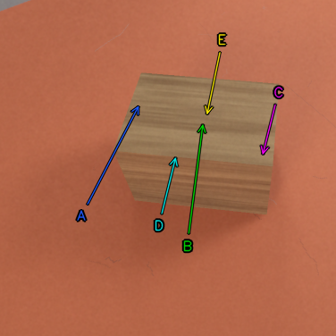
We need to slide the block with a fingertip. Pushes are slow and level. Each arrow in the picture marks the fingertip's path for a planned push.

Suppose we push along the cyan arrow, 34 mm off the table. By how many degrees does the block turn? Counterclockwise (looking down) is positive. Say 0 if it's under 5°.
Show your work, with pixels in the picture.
The push goes from (161, 213) to (175, 158).
In the picture, it goes mostly up.
The center of mass is at (204, 144). Projected to the push's height, it's at (203, 136).
The push's line passes left of the center of mass.
Pushing up, left of the center of mass, turns it clockwise.
Answer: -8
